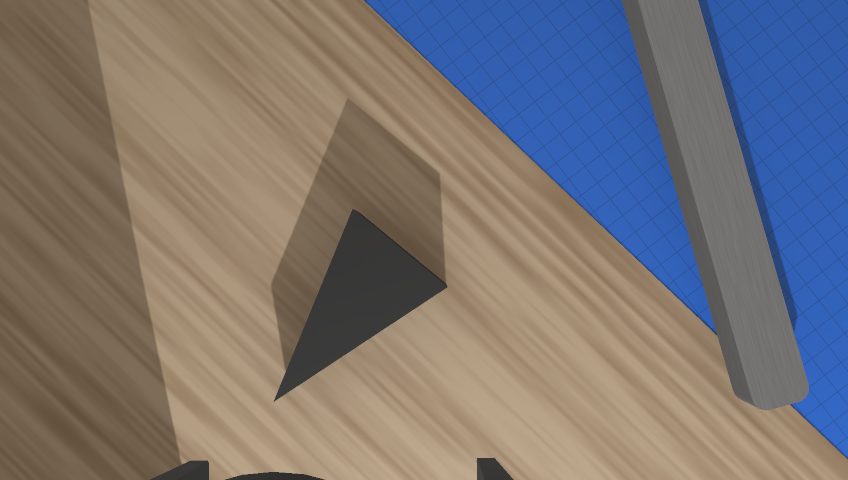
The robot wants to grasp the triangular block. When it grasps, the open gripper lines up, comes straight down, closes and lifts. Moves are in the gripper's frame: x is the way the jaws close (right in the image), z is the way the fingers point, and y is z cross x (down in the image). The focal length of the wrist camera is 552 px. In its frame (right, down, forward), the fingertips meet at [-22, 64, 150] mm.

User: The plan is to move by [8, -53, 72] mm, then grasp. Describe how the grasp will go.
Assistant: It's held firmly, and lifts cleanly.

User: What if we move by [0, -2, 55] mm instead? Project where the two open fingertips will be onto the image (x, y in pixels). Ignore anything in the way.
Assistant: [267, 411] and [464, 409]

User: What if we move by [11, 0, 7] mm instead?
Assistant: [257, 466] and [513, 464]

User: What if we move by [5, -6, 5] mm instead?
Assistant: [232, 447] and [491, 444]
